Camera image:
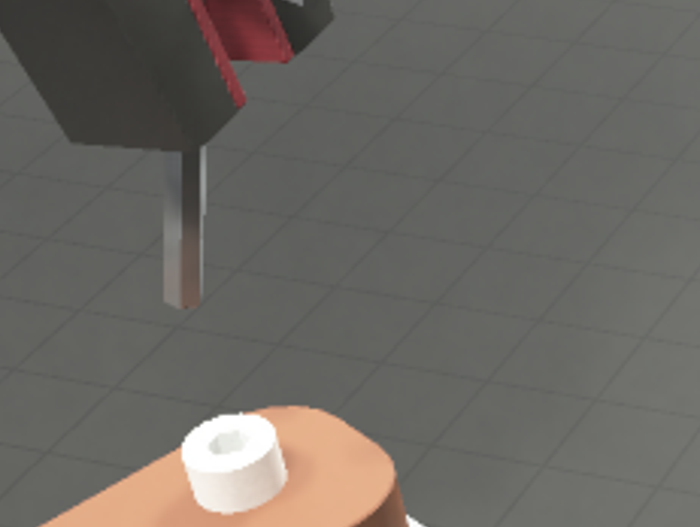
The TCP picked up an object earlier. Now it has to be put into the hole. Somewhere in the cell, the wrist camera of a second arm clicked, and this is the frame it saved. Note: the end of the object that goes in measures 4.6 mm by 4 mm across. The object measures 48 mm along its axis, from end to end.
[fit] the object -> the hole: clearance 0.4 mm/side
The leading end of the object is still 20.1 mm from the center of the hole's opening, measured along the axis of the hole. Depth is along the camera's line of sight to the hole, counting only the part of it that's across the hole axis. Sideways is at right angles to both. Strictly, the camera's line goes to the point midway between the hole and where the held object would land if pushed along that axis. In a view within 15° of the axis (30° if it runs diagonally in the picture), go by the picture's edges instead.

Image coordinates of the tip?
x=183, y=299
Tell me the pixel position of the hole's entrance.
x=227, y=440
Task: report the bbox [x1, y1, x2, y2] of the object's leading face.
[164, 288, 202, 310]
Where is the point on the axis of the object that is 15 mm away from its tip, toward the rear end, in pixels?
x=184, y=187
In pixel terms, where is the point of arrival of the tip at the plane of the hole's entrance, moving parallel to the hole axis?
x=226, y=439
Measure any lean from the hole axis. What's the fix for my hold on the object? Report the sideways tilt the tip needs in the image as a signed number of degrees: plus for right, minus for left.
14°
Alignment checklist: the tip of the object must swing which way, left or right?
right
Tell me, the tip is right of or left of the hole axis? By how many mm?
left, 0.1 mm
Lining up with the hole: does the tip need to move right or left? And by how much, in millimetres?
right, 0.1 mm
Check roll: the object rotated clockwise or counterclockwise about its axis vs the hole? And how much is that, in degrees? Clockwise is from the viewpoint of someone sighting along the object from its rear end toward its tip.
Hard to tell from this view: probably between 4 deg counterclockwise and 36 deg counterclockwise. I'd look again from closer, or from another side.
